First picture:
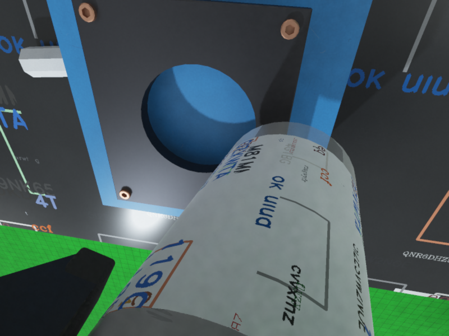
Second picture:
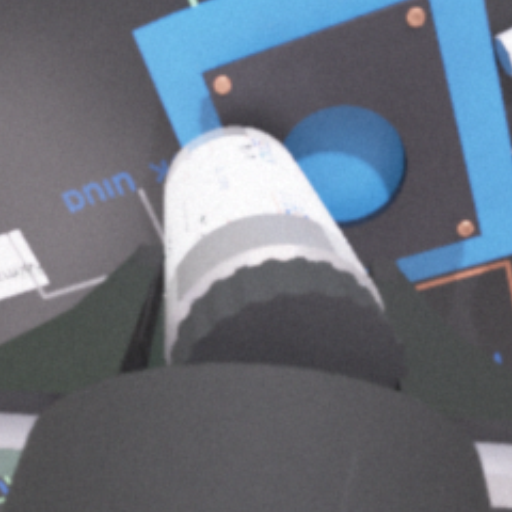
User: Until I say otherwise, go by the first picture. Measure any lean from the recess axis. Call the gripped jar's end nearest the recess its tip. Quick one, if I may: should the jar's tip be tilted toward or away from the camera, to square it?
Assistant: Toward

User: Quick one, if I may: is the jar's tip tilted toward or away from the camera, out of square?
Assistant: Away

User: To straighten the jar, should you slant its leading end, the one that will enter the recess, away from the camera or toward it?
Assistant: toward

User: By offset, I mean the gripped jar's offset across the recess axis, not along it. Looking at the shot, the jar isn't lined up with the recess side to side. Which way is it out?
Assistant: Right

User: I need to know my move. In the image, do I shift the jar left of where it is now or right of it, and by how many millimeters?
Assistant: Left of it, 36.4 mm

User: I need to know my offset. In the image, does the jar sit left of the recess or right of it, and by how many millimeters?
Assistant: Right of it, 36.4 mm

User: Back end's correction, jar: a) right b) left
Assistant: a

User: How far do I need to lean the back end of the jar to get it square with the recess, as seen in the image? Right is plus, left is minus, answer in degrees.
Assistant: 11°

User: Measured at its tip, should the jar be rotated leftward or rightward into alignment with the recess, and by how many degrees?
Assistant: Leftward, 11°

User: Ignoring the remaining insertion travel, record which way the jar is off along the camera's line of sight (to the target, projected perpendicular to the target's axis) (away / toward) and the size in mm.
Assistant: Away, 5.7 mm

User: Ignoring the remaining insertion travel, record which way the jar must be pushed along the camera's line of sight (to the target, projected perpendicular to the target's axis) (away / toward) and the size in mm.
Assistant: Toward, 5.7 mm

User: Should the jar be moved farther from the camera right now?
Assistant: No
